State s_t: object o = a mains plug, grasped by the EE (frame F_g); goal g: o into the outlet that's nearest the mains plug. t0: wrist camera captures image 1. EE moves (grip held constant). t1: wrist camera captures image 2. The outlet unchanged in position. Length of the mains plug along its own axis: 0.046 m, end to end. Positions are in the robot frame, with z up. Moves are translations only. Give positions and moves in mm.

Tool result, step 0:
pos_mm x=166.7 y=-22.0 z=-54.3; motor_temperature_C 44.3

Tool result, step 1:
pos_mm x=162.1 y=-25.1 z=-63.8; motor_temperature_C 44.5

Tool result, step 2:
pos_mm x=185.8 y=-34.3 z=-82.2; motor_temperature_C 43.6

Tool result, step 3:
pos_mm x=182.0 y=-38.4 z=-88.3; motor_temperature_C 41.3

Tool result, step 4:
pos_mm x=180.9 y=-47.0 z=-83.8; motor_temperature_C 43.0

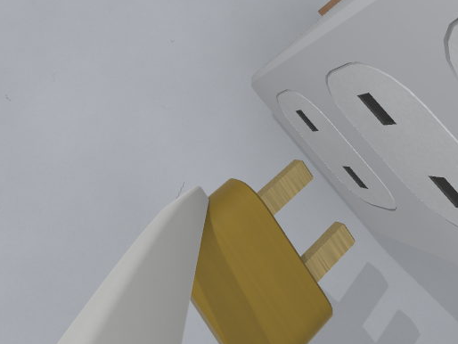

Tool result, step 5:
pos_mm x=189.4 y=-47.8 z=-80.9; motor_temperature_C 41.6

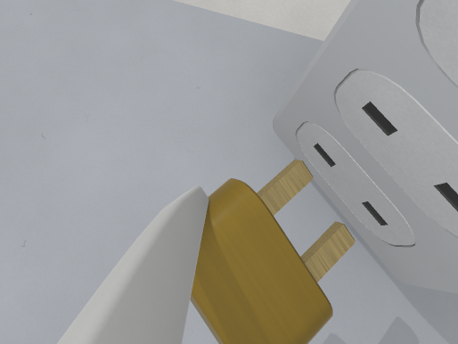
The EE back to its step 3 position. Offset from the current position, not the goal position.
x=-7.4 y=9.4 z=-7.4
